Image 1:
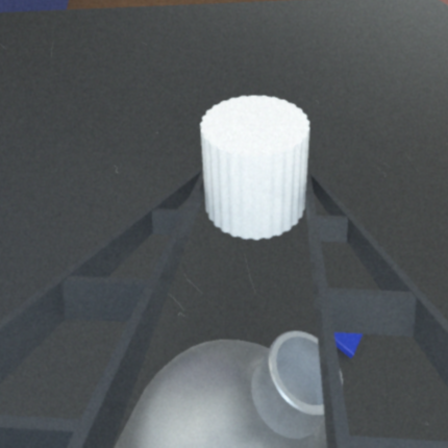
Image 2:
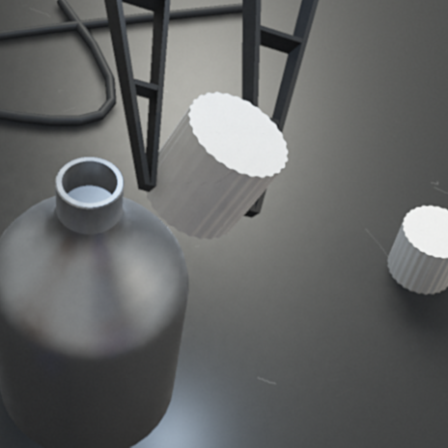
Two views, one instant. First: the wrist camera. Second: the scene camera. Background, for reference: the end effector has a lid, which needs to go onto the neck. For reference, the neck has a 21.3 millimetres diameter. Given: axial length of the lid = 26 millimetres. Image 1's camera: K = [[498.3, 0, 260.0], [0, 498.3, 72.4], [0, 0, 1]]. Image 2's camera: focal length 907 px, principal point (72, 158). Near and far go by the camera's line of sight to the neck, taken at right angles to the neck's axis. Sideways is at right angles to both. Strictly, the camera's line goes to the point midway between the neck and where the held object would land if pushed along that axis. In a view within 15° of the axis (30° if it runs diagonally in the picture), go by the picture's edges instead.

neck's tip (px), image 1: (306, 369)
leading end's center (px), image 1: (255, 201)
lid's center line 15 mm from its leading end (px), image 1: (255, 158)
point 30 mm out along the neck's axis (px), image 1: (360, 300)
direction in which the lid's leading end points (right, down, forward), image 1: [0.00, 0.88, 0.47]
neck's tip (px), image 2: (89, 181)
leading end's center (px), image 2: (190, 197)
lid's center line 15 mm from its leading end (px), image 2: (217, 162)
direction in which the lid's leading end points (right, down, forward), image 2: [-0.37, 0.63, 0.68]
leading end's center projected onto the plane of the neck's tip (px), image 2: (182, 250)
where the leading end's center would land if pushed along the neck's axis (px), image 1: (225, 256)
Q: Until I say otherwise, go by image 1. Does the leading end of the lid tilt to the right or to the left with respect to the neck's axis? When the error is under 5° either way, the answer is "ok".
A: right
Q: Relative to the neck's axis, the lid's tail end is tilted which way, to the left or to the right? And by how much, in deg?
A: 20° left
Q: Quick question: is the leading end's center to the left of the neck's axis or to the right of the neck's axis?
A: left
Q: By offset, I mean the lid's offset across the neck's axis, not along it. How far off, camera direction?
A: 13.6 mm too far from the camera.
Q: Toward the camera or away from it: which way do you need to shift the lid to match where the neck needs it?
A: Toward
